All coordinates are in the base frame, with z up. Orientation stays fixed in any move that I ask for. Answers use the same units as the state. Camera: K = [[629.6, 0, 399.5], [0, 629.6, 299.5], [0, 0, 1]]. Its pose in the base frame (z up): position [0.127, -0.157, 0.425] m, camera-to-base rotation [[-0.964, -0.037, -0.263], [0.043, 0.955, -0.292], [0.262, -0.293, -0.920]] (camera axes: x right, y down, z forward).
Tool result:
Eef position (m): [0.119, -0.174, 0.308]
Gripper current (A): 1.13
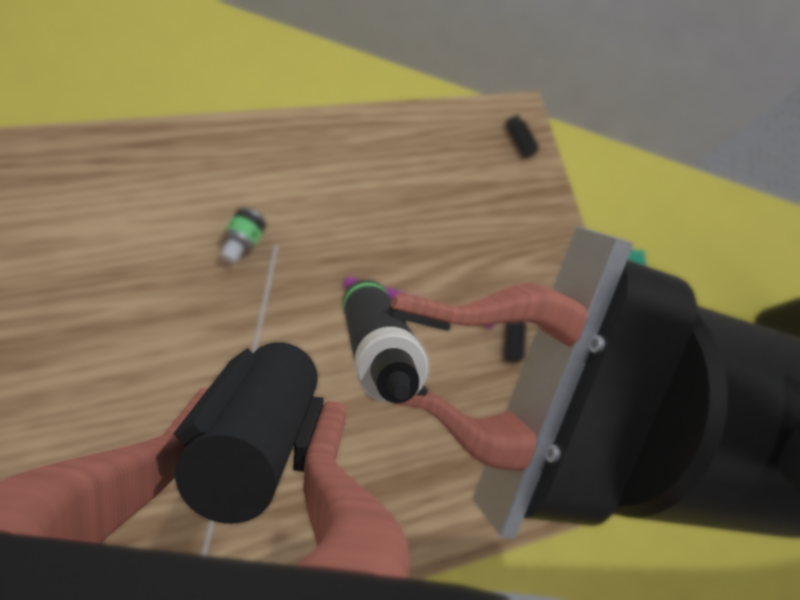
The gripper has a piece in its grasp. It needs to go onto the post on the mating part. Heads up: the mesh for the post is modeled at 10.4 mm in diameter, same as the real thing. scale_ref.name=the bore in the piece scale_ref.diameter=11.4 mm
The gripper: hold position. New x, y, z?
[0.119, -0.174, 0.308]

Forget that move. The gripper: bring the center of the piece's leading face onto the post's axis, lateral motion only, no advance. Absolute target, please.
[0.095, -0.169, 0.309]
